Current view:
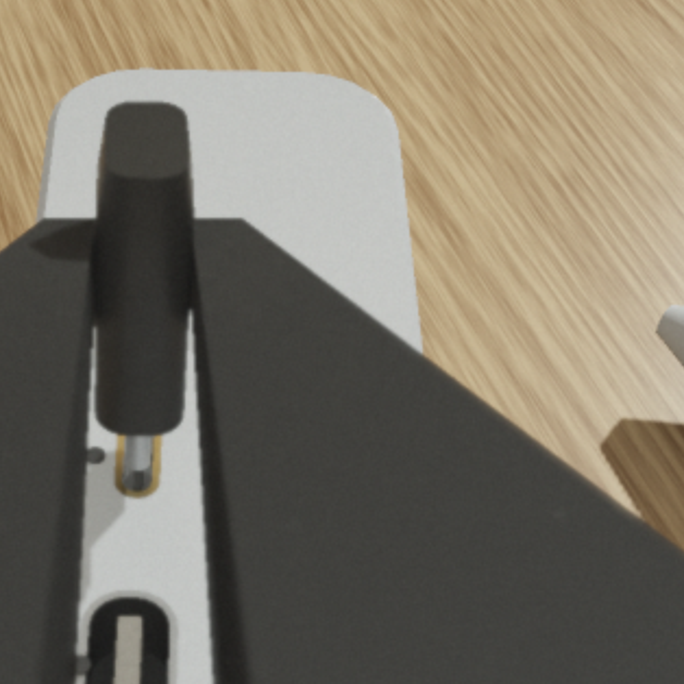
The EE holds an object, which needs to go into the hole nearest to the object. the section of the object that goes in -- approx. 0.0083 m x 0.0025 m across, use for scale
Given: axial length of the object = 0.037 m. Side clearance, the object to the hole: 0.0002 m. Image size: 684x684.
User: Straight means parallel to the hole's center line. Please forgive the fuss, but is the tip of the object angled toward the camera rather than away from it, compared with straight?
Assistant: Yes
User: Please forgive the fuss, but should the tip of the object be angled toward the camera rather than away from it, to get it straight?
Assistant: No
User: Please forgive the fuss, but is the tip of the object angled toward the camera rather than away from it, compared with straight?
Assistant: Yes
